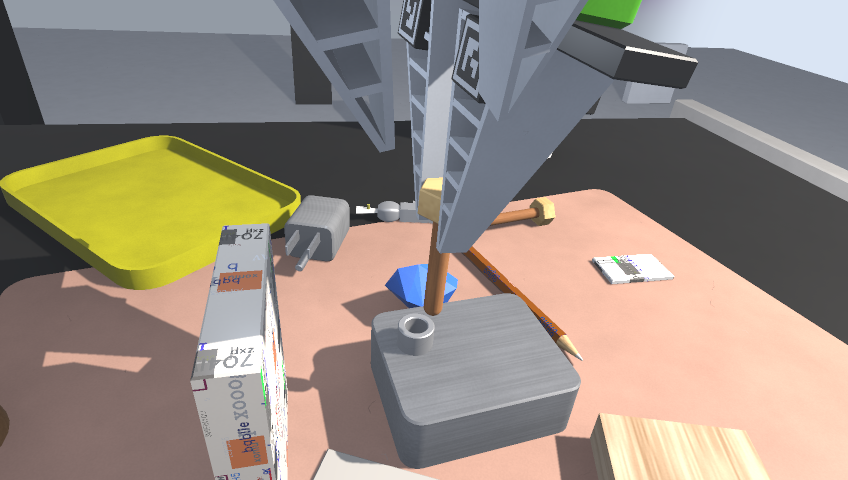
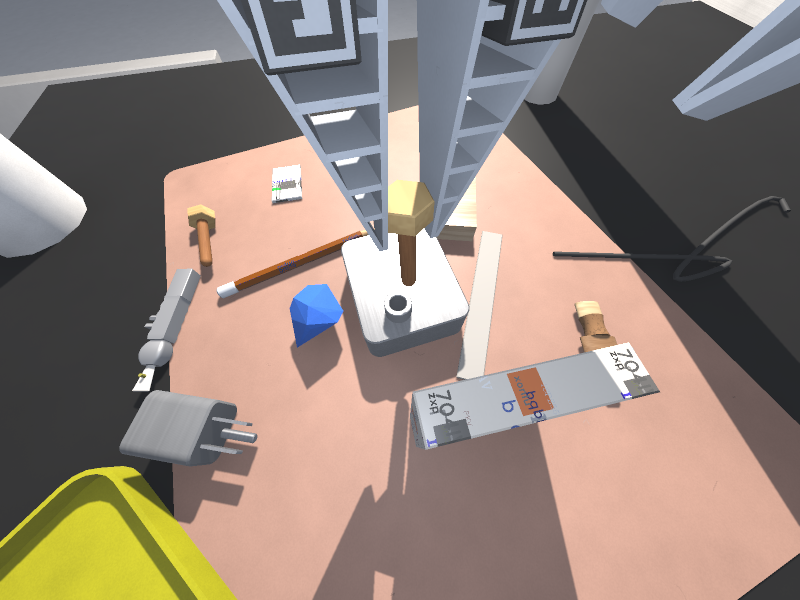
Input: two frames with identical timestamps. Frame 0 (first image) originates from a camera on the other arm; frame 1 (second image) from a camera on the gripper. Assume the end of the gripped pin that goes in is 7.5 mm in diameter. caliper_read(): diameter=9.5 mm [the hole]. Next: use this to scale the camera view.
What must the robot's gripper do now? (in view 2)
Shift the gripped pin 6 mm left and 6 mm closer to the camera. Then push it straight in.
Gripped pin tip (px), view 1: (432,313)
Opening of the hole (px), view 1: (416,325)
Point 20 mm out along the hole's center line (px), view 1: (419,287)
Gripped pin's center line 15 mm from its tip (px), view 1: (435,282)
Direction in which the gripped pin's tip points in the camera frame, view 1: [-0.10, 0.86, 0.50]
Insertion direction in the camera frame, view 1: [-0.07, 0.85, 0.53]
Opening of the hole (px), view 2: (397,302)
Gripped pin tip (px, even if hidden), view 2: (408,283)
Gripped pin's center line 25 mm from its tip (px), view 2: (407,252)
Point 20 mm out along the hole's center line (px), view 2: (396,284)
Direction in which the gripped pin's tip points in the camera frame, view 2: [0.05, 0.48, 0.87]
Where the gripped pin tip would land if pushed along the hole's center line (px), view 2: (408,293)
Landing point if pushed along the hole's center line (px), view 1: (429,335)
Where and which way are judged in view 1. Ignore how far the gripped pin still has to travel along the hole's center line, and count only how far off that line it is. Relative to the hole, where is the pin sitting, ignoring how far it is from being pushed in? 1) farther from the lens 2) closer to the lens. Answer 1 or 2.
2
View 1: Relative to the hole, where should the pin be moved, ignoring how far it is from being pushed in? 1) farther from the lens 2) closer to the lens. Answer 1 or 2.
1
